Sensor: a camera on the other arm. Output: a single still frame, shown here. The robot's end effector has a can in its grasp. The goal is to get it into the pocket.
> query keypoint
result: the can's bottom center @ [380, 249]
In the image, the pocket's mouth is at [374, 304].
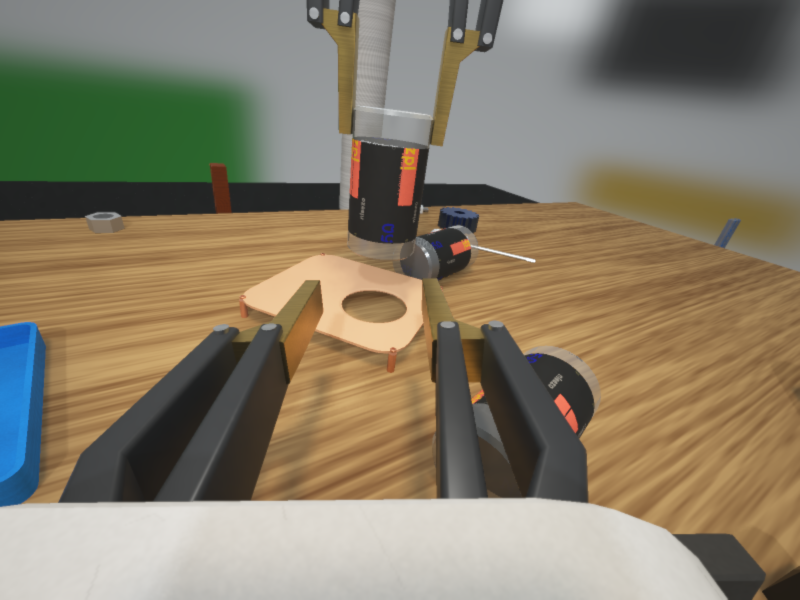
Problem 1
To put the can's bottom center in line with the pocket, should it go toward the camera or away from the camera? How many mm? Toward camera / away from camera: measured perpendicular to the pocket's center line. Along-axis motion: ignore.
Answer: Away, 1 mm
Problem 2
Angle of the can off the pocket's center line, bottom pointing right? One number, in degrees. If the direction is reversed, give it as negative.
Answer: 0
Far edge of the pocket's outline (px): [376, 289]
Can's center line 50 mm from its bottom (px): [388, 173]
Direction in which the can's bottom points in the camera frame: [-0.12, 0.87, 0.48]
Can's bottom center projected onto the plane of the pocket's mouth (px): [375, 304]
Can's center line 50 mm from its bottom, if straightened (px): [388, 173]
